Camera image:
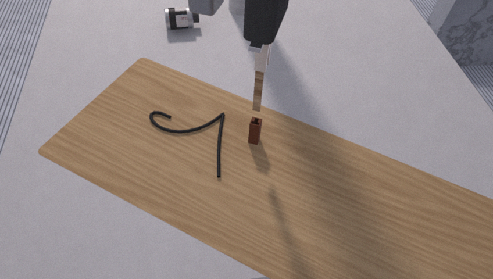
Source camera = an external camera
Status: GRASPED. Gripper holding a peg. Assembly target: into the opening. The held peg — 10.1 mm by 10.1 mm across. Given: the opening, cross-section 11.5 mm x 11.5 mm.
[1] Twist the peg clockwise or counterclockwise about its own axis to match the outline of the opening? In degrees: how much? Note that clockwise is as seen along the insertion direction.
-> Hard to tell from this view: probably between 7° clockwise and 35° counterclockwise. A closer look or another angle would help.

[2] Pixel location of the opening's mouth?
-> (256, 121)

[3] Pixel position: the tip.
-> (257, 108)

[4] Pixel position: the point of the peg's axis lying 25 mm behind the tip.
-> (258, 95)

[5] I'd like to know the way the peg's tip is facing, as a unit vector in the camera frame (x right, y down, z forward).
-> [-0.04, 0.62, 0.78]

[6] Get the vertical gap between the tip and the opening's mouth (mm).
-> 25.4

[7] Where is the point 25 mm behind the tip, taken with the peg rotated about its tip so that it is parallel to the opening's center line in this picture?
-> (258, 95)
